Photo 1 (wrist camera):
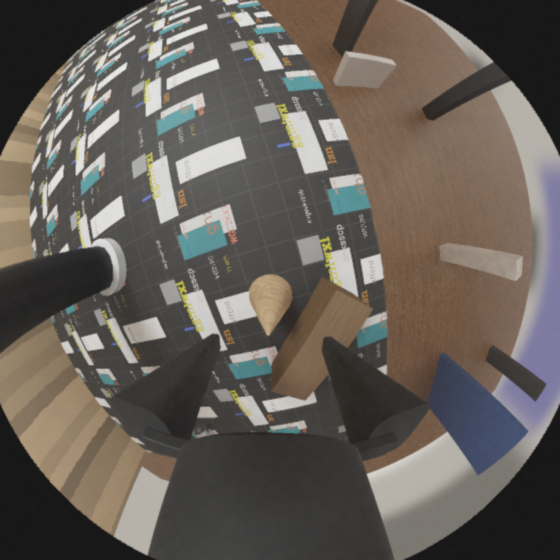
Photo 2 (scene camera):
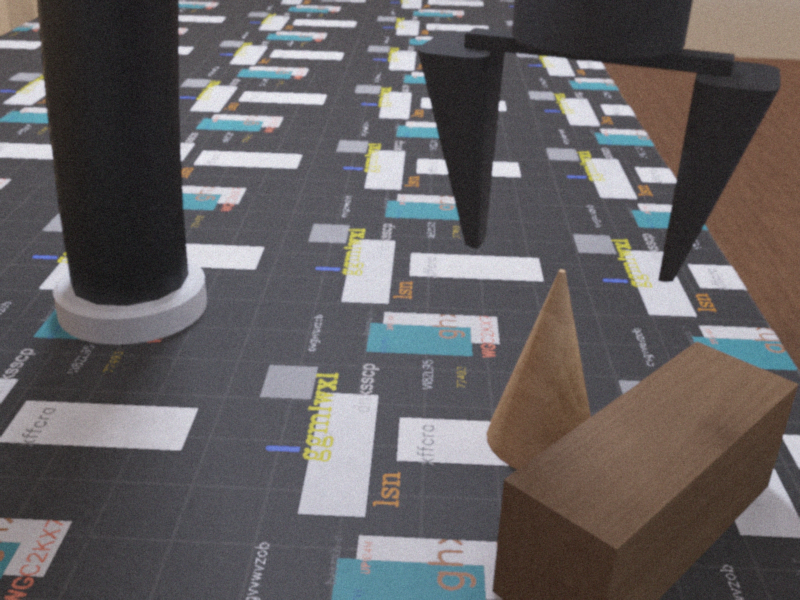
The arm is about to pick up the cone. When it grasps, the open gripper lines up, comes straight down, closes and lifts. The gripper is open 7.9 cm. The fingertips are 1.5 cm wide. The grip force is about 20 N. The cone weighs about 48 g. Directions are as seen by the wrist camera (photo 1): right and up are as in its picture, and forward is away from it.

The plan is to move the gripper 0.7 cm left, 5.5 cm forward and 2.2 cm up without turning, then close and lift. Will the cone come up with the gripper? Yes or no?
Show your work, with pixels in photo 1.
Open fingertips: (228, 304) and (304, 307)
Their height above the table: 4.6 cm
Way in: clear.
The fingers overlap it by 5.0 cm from their tips.
Width at the pads: 2.9 cm
Once gripped, the pads press on it about 15° from head-on.
Weight: about 48 g
Center of mass: (270, 302), 0.3 cm horizontally from the middle of where it's gripped
The pads can hold that.
Answer: Yes

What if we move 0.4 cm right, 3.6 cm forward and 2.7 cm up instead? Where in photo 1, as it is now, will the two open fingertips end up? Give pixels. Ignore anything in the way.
(235, 302) and (319, 304)

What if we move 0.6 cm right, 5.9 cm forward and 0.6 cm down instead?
(242, 329) and (316, 331)
